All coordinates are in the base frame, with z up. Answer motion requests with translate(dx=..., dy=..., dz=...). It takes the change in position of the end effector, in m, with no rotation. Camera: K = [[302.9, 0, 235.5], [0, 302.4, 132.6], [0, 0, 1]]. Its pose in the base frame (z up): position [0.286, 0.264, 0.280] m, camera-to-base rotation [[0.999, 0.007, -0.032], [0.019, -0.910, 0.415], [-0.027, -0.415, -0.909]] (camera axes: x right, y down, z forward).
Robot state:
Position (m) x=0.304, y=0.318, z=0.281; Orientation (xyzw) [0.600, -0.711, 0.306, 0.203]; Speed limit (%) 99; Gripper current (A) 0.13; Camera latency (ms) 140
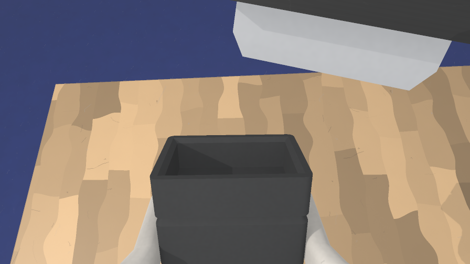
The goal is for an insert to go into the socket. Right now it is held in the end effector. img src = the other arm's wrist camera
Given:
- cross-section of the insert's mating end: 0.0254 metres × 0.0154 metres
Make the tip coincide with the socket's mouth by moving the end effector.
translate(dx=-0.015, dy=-0.007, dz=-0.023)
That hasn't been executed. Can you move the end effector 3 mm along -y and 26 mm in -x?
translate(dx=-0.026, dy=-0.003, dz=0.000)
